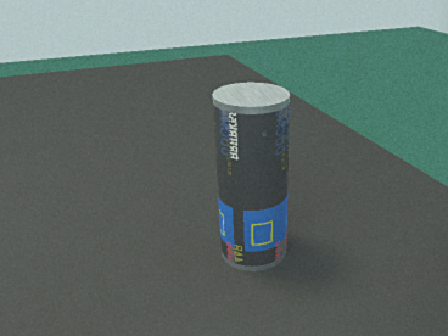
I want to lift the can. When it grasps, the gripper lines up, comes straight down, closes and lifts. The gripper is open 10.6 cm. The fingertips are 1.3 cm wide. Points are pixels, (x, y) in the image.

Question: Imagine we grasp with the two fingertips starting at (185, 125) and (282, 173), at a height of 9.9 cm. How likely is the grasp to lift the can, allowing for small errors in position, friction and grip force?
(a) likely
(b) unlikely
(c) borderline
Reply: c
